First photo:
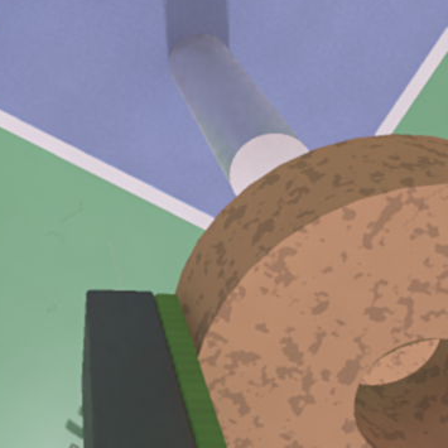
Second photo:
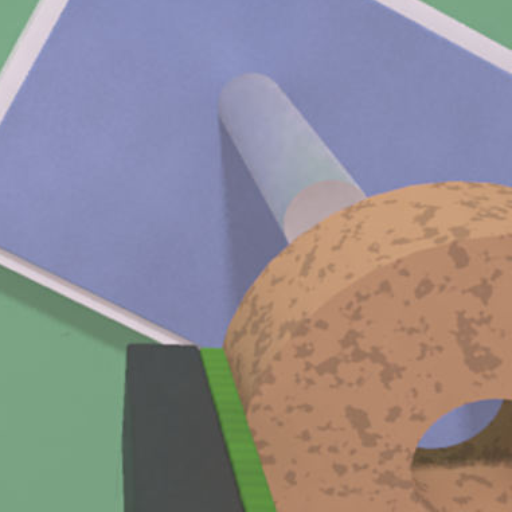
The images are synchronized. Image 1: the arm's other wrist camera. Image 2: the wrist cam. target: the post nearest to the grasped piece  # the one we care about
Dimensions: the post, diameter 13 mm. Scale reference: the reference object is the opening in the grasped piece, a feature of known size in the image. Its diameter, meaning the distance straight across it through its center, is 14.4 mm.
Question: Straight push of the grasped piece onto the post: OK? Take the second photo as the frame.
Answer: Yes. It's lined up and straight, so push it straight on.
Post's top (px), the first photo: (272, 172)
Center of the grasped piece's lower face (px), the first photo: (377, 328)
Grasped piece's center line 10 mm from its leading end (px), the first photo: (416, 386)
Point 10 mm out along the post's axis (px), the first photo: (291, 202)
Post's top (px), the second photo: (328, 221)
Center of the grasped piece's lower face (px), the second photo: (437, 388)
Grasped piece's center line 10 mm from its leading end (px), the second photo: (477, 450)
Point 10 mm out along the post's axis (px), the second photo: (349, 253)
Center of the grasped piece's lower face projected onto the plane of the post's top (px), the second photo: (326, 221)
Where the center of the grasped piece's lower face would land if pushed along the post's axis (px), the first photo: (274, 172)
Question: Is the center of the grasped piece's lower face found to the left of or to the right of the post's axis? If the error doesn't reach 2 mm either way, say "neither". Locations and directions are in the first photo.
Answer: neither
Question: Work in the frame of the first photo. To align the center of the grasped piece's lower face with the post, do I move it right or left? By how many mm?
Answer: Left, 0.3 mm
